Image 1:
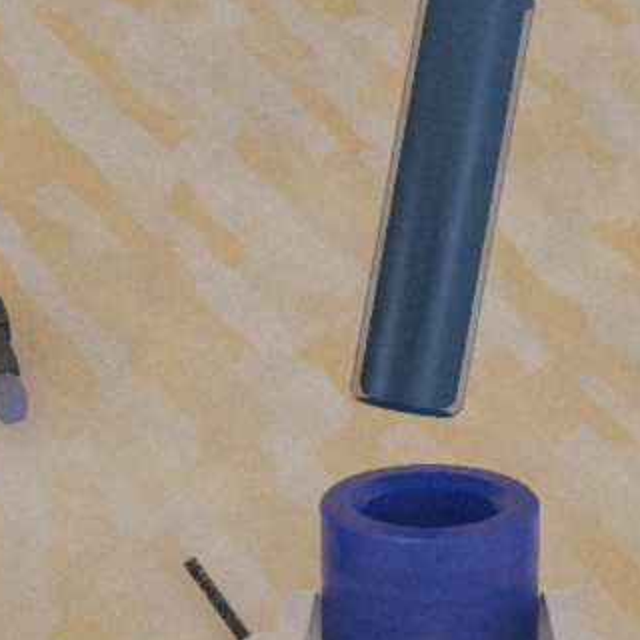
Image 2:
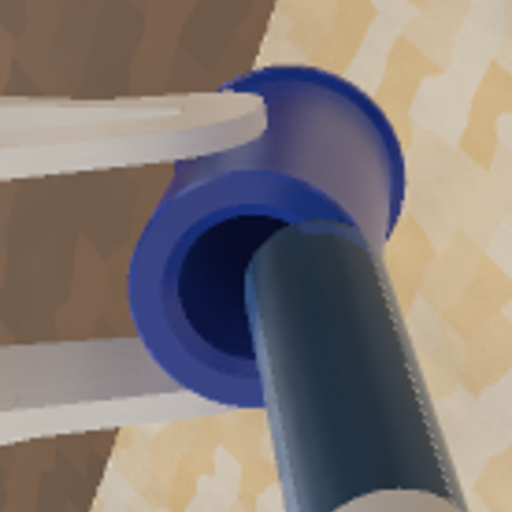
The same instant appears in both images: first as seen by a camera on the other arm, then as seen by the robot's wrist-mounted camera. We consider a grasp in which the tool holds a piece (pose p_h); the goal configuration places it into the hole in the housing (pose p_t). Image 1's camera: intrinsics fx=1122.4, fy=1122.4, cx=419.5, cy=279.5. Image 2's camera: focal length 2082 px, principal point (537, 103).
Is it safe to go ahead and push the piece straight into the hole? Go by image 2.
No. Swing the piece's rear end 12.4° to the left and 5.9° toward the viewer, pivoting on its leading end. Move the piece 5.3 mm to the left and 5.4 mm away from the viewer. Then slide it straight in.

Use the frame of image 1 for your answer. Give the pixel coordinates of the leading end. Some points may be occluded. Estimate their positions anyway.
(404, 407)

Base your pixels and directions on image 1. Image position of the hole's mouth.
(429, 497)

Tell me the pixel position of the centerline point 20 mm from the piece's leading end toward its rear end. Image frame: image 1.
(435, 234)

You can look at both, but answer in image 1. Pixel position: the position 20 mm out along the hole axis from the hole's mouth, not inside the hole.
(429, 318)

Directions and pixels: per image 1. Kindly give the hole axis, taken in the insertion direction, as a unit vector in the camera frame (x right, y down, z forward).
[0.00, 0.99, 0.16]

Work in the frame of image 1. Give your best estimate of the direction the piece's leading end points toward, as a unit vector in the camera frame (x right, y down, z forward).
[-0.18, 0.98, 0.00]

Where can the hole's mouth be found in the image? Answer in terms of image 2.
(252, 291)

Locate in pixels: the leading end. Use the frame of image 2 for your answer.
(315, 280)

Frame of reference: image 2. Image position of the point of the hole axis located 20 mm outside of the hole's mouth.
(230, 359)

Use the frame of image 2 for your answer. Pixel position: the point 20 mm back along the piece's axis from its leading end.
(342, 383)

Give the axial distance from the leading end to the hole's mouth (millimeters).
8.3

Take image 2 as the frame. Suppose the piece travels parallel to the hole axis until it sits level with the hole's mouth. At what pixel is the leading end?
(321, 255)

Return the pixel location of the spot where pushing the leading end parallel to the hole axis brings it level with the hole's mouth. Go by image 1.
(404, 476)

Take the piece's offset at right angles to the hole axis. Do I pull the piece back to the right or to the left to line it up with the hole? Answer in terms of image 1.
right

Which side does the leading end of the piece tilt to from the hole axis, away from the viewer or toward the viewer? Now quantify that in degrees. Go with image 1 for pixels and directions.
9.1° toward

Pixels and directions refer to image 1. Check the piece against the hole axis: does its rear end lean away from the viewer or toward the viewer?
away

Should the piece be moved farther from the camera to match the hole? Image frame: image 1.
No

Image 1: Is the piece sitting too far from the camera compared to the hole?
Yes
